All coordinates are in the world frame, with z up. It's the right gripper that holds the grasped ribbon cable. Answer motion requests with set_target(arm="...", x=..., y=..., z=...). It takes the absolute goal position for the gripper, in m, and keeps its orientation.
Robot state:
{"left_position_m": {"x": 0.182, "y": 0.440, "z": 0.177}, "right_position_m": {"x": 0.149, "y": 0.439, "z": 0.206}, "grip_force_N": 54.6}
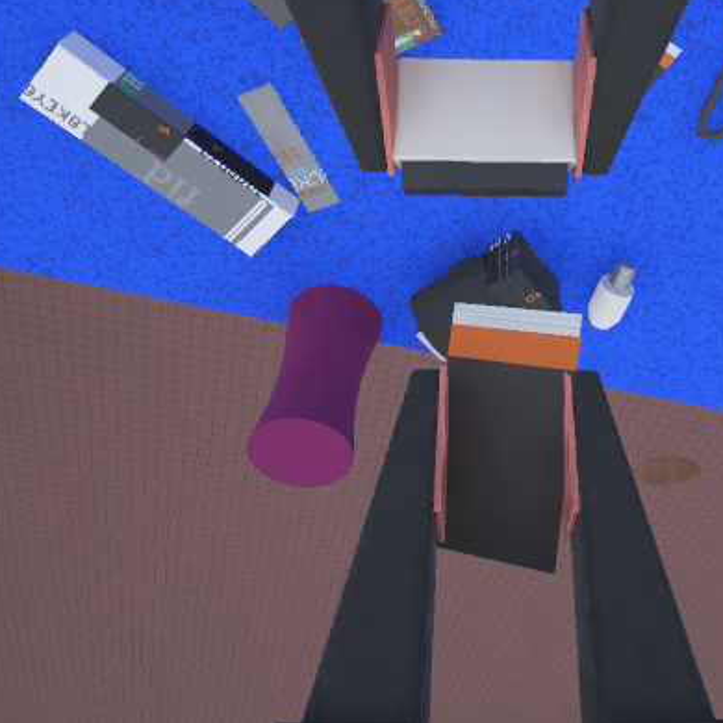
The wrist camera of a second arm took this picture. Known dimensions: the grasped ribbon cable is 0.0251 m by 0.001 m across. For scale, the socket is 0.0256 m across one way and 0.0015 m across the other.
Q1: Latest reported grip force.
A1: 54.6 N

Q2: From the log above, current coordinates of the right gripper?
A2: {"x": 0.149, "y": 0.439, "z": 0.206}
